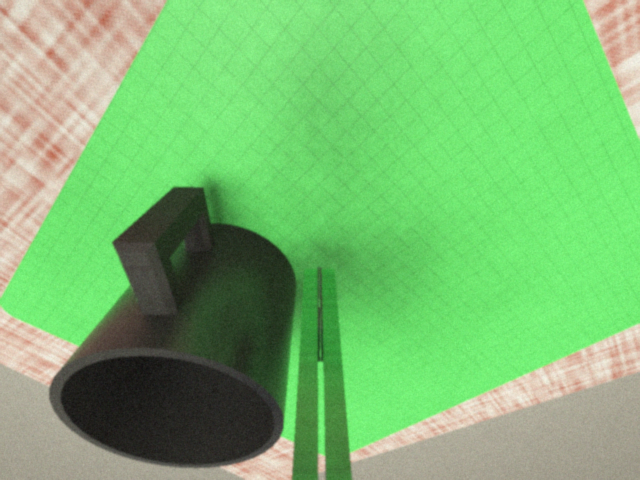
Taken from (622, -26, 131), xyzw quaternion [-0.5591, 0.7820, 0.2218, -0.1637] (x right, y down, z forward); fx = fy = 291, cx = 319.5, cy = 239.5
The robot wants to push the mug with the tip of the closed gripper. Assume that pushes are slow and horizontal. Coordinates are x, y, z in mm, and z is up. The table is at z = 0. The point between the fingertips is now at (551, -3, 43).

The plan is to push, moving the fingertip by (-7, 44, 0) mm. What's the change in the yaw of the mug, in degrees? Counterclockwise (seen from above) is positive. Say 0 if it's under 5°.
0

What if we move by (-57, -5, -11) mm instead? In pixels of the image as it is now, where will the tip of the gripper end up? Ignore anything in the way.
(362, 346)

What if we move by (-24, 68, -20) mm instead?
(213, 324)

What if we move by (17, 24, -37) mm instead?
(261, 221)

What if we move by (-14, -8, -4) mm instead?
(347, 297)
